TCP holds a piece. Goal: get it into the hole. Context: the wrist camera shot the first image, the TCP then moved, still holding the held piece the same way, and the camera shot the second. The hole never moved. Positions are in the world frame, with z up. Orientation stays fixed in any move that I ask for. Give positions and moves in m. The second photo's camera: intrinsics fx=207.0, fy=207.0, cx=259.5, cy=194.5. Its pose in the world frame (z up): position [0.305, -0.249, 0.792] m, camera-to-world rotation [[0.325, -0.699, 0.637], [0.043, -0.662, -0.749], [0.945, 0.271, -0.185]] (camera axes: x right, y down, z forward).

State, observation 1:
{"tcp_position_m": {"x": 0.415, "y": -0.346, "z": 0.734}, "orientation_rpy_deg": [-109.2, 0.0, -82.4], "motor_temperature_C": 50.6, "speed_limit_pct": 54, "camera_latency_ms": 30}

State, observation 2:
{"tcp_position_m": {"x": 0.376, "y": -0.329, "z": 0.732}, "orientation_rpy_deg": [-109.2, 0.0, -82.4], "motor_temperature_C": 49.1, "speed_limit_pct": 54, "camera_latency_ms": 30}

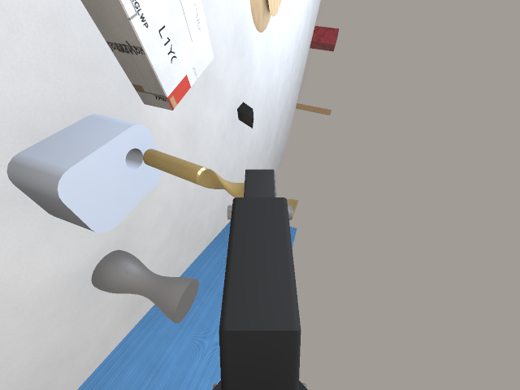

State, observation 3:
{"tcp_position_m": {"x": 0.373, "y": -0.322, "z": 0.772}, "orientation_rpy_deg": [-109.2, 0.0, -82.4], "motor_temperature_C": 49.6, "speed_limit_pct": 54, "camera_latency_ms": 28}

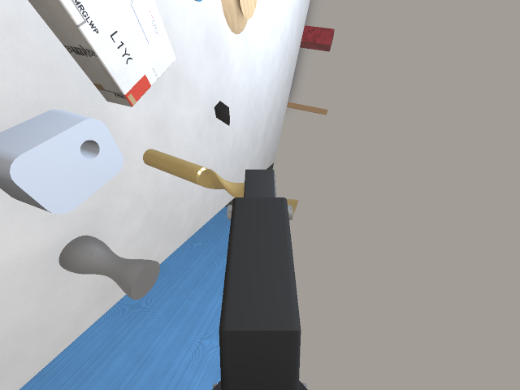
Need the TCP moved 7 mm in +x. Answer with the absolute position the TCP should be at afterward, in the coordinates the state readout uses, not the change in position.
{"x": 0.380, "y": -0.322, "z": 0.772}
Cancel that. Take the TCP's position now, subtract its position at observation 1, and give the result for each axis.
{"x": -0.042, "y": 0.024, "z": 0.038}
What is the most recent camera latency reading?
28 ms
